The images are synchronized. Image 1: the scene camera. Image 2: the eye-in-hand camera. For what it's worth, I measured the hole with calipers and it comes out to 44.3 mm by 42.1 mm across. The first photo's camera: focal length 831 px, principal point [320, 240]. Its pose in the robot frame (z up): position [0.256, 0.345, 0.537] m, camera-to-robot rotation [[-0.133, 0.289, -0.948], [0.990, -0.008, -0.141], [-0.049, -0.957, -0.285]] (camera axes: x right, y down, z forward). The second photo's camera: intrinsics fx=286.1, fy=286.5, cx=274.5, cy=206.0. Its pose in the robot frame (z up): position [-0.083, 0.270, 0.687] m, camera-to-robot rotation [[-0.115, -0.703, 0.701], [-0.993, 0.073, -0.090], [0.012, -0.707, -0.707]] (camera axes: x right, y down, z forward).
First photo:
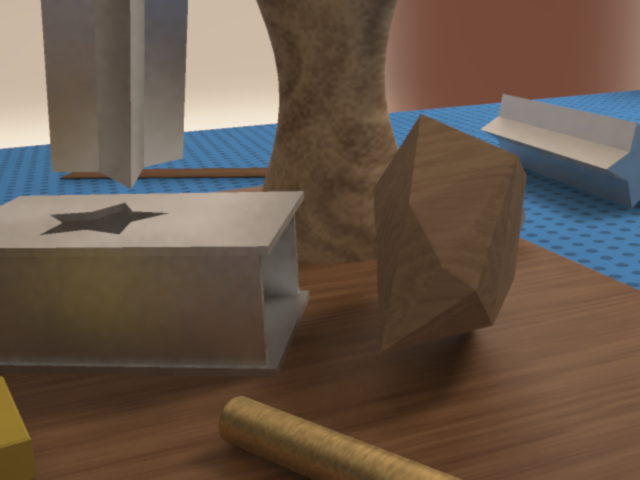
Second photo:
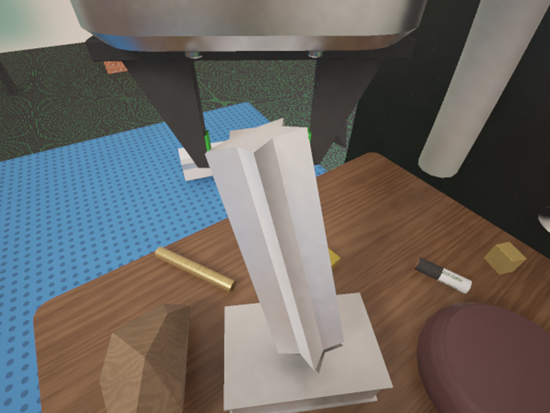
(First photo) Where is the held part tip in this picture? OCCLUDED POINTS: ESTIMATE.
[114, 154]

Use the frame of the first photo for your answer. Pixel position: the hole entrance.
[101, 219]

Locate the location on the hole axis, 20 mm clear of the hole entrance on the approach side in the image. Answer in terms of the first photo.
[93, 161]

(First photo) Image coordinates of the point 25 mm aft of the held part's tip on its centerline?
[113, 87]

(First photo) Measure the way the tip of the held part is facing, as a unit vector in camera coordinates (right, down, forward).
[-0.12, 0.82, 0.56]

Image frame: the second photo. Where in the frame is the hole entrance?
[311, 339]

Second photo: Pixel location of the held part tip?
[309, 337]

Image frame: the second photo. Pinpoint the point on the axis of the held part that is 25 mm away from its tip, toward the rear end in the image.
[303, 313]

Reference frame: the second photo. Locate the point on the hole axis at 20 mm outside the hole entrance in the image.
[314, 328]

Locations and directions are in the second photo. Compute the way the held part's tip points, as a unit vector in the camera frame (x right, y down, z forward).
[0.23, 0.84, 0.49]

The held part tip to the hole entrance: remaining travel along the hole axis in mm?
21.0 mm

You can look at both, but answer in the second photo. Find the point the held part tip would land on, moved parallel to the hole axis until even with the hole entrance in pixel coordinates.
[306, 348]

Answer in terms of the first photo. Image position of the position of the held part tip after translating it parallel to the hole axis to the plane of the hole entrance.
[121, 214]

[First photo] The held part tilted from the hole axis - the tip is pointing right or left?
left

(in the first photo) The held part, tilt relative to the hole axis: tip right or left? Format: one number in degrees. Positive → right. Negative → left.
-5

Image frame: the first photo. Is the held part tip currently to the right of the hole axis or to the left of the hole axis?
right

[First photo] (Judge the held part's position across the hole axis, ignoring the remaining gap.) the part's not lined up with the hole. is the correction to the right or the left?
to the left

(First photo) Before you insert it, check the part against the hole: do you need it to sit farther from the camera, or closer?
Closer

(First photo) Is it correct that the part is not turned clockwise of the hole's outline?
No

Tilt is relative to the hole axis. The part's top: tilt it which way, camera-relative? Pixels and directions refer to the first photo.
Away from the camera.

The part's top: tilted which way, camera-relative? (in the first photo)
Toward the camera.
